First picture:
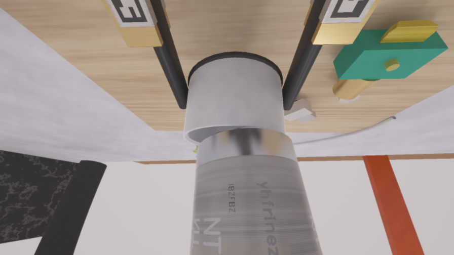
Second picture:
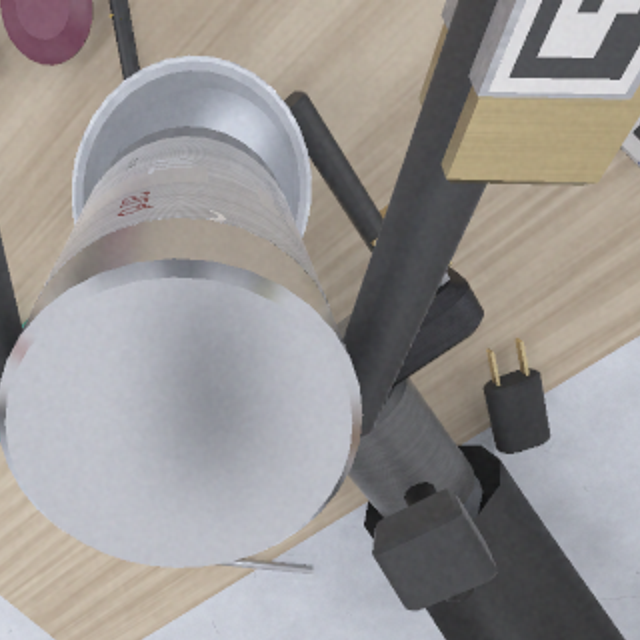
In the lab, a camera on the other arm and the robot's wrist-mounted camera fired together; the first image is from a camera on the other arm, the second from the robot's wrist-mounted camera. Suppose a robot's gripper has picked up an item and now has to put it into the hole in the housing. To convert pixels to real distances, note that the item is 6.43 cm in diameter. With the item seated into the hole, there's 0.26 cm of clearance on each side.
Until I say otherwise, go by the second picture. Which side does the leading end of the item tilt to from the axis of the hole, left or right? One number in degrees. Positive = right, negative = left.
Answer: -5
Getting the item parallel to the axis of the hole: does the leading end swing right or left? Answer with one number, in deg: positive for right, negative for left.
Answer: 5
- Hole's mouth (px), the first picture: x=233, y=141
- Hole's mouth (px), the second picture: x=187, y=202
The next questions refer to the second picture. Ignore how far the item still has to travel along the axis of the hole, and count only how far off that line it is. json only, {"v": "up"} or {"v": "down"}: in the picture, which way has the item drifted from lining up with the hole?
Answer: {"v": "down"}
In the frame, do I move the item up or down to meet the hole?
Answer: up
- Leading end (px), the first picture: x=243, y=148
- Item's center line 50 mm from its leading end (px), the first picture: x=251, y=234
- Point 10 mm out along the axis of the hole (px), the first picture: x=233, y=154
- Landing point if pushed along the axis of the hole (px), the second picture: x=187, y=241
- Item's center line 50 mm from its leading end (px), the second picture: x=182, y=307
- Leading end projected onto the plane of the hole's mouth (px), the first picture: x=243, y=138
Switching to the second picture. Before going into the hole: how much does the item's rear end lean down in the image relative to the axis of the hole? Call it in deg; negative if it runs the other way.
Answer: 12
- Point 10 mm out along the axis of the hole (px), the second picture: x=184, y=204
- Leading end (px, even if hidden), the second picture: x=185, y=243
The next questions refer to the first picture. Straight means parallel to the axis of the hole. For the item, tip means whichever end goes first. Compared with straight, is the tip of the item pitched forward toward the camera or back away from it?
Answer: The tip is pitched back away from the camera.
